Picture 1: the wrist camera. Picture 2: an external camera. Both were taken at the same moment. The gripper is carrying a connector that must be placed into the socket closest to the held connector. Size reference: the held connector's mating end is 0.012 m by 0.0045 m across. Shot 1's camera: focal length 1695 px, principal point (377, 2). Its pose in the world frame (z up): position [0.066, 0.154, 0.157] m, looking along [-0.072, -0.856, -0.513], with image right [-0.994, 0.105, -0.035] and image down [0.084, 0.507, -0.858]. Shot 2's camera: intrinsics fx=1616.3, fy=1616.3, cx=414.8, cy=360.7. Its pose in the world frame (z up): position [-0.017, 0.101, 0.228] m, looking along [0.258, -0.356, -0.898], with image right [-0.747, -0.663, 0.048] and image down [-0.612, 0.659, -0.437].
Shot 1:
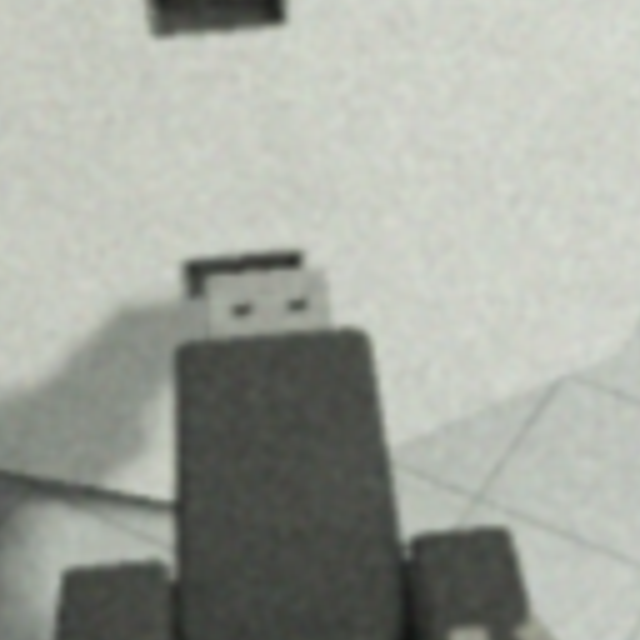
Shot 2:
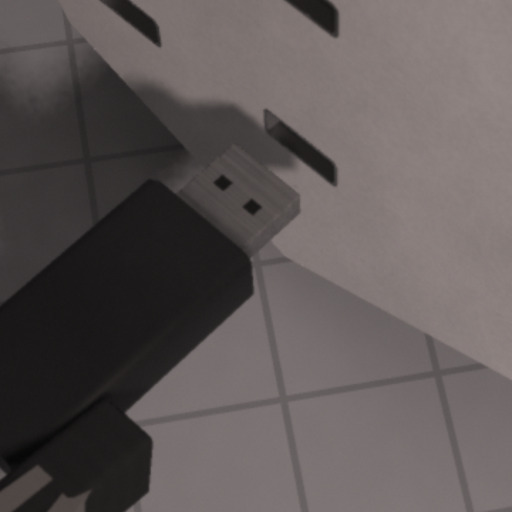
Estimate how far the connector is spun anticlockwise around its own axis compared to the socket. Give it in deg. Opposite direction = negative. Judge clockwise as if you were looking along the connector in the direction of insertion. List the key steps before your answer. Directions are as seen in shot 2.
Across its tip, its midline runs from (235, 150) to (301, 204)
Matched to the socket, that would run from (235, 150) to (301, 203)
So it's rolled about 1° clockwise
Answer: -1

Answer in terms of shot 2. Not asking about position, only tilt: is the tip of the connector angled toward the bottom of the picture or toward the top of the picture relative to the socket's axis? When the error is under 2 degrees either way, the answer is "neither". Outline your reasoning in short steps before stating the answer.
Tip at (268, 177)
30 mm back along its center line: (102, 324)
If it were straight, that would be at (102, 324)
The difference has a component of 0.0 px toward the top of the picture
At about 8.06 px/mm, that's 0.0 / 8.06 = 0.0 mm
Its back end leans asin(0.0 / 30) = 0° that way
Answer: neither

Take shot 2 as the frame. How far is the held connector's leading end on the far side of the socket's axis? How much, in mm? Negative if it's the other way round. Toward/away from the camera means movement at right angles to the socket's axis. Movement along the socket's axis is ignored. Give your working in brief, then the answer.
Shot 2: tip at (268, 177), socket at (300, 147)
Shot 1: tip at (268, 287), socket at (243, 274)
Let g be the gap along the axis, d the offset away from shot 2's camera, and s the offset downward in shot 2
s ≈ 0.1 mm
In shot 2 it looks 5.7 mm out along the axis: 0.92 g + 0.39 d = 5.7
In shot 1 it looks 1.4 mm out along the axis: 0.64 g + 0.71 d + 0.3 s = 1.4
Solving: g = 8.7 mm, d = -5.9 mm
Answer: -5.9
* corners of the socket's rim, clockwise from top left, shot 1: (181, 261), (301, 250), (304, 287), (185, 299)
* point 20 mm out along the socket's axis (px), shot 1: (251, 409)
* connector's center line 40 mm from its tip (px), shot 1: (292, 612)
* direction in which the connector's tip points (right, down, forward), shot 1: [-0.10, -0.51, 0.86]
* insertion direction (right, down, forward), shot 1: [-0.10, -0.51, 0.86]
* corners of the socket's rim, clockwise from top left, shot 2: (266, 110), (334, 164), (334, 184), (267, 131)
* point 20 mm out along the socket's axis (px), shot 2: (197, 239)
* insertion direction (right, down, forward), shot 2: [0.66, -0.66, 0.36]
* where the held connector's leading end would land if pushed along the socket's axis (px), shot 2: (313, 136)
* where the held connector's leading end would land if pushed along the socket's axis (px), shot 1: (264, 232)
